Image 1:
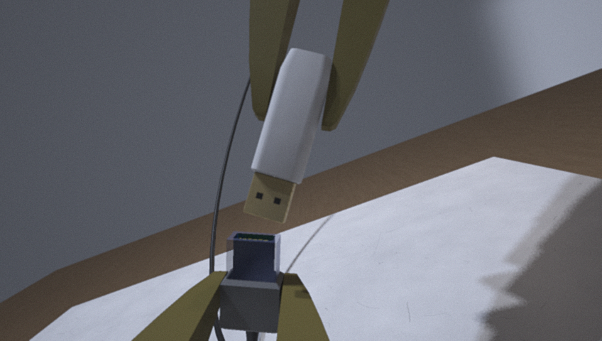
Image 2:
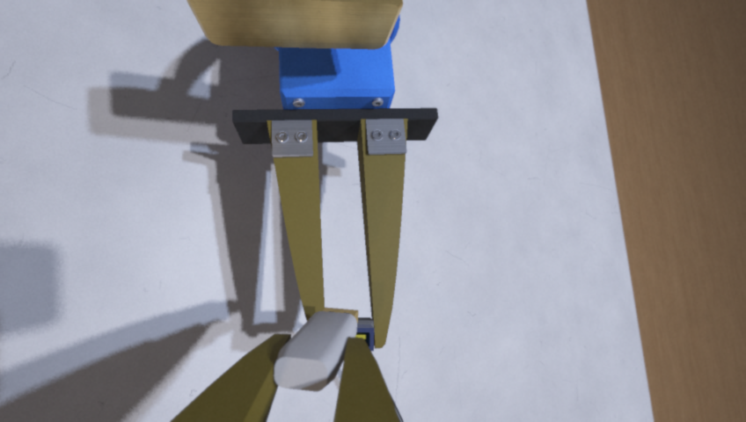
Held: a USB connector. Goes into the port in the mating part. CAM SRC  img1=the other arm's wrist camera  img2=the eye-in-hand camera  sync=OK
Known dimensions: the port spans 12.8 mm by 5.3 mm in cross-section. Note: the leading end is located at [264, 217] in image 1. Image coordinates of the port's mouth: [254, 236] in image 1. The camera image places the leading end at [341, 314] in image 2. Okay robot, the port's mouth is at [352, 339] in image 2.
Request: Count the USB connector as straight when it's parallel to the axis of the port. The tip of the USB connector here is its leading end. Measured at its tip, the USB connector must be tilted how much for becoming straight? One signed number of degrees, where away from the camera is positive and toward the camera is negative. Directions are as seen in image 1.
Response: +8.9°

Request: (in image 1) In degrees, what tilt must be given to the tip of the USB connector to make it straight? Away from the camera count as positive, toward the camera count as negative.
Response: +8.9°

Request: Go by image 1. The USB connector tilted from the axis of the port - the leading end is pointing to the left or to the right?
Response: Left

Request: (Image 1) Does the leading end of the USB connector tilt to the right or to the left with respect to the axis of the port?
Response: Left

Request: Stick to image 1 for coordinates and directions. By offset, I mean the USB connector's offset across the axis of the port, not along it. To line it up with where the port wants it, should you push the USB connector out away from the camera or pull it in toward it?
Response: Push out

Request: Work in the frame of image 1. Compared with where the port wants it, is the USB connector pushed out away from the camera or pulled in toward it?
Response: Pulled in

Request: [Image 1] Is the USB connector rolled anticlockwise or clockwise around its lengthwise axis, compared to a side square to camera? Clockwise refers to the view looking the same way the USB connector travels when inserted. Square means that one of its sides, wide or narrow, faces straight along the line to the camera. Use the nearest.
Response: Clockwise

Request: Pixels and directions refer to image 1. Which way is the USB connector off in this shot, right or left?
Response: It's off to the right.
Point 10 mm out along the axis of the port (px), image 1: [255, 206]
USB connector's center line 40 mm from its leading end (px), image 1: [302, 85]
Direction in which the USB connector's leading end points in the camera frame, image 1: [-0.27, 0.96, -0.06]
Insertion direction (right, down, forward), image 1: [-0.04, 0.99, 0.13]
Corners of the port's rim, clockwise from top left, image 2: [335, 332], [370, 332], [369, 347], [335, 347]
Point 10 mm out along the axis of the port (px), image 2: [354, 343]
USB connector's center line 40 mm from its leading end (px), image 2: [311, 359]
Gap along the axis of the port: 0.009 m
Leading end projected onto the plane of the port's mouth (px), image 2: [340, 312]
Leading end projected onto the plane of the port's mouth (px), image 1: [263, 248]
